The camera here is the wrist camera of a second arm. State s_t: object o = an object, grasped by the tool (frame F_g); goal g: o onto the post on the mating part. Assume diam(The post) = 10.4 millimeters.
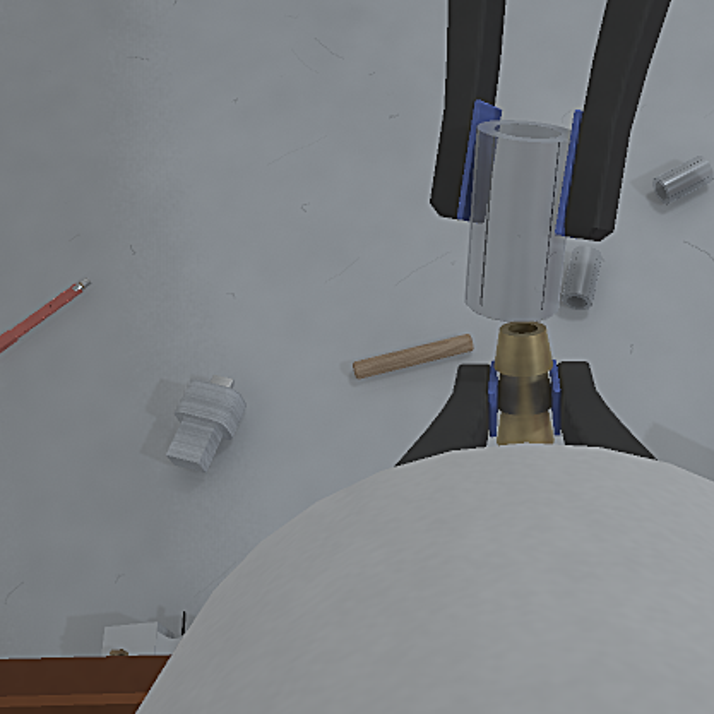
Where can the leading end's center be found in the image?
(511, 304)
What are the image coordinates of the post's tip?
(522, 328)
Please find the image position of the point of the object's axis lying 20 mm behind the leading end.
(521, 192)
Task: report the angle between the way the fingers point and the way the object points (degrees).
18
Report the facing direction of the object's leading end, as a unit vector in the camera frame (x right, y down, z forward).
[-0.09, 0.93, 0.37]
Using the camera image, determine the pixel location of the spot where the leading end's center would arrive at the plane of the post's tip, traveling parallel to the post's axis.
(512, 326)
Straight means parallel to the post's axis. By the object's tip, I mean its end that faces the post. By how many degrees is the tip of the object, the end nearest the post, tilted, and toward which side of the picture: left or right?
6° to the left
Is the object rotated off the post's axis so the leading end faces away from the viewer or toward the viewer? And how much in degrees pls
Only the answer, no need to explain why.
3° away
